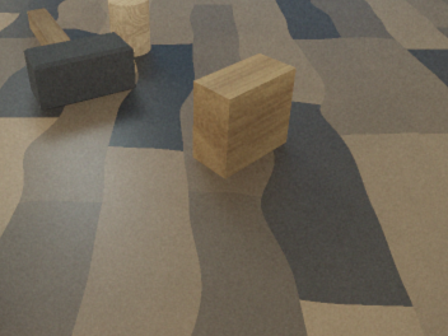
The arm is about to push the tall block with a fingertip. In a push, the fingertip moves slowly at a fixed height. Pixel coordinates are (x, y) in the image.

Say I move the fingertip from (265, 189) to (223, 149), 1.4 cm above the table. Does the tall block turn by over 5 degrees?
Yes.
